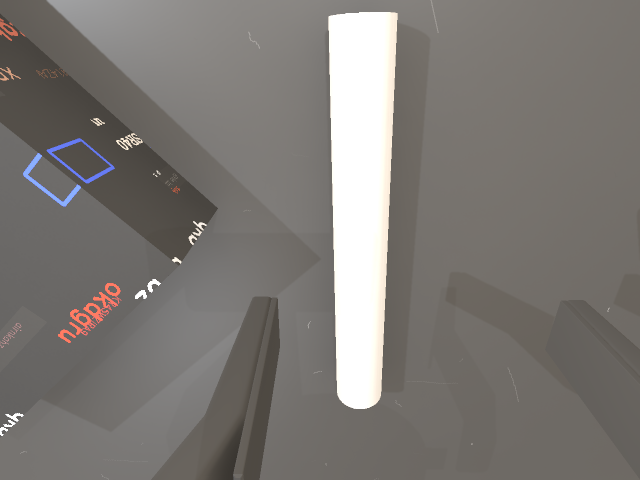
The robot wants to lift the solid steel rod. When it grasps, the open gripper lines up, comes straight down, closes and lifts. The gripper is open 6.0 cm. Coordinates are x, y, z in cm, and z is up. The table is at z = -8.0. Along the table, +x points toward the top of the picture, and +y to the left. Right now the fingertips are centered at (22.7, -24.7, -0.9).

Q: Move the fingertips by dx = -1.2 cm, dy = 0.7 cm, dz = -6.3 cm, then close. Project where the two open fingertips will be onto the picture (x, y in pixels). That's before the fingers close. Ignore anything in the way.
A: (280, 243) and (439, 245)

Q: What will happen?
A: It's held firmly, and lifts cleanly.

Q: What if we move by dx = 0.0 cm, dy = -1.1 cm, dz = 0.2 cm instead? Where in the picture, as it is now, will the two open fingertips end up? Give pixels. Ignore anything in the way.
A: (328, 329) and (609, 332)

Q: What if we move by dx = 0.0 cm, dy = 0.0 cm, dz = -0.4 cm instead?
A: (280, 312) and (543, 315)
